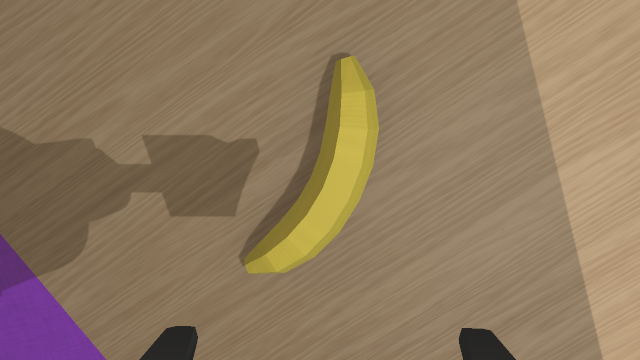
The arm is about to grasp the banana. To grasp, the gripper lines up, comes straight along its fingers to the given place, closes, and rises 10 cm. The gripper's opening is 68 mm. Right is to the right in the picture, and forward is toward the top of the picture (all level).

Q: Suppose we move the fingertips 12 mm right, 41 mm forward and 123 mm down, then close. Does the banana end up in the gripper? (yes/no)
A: yes

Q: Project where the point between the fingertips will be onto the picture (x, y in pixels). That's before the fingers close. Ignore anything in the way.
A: (351, 130)

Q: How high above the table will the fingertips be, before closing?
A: 9 mm

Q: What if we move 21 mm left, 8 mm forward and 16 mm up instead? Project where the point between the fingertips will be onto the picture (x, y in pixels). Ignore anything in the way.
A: (231, 339)

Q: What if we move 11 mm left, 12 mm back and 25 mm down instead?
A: (292, 325)

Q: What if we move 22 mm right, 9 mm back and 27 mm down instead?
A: (395, 312)
